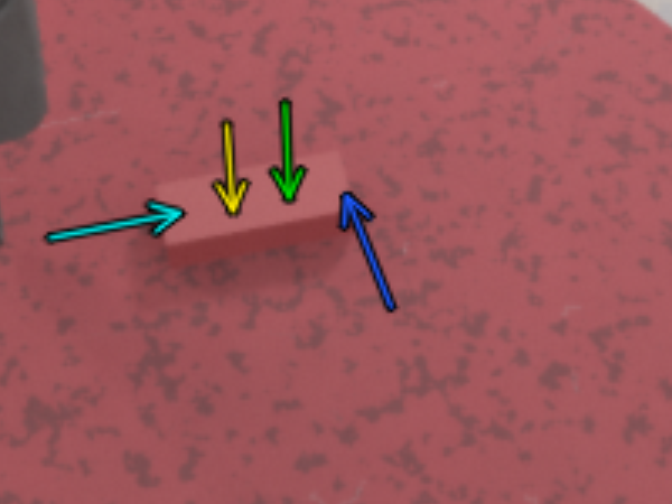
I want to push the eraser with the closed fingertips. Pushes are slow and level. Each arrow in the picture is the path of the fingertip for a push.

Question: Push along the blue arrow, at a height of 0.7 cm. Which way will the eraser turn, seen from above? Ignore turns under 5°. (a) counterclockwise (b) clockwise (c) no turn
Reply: a
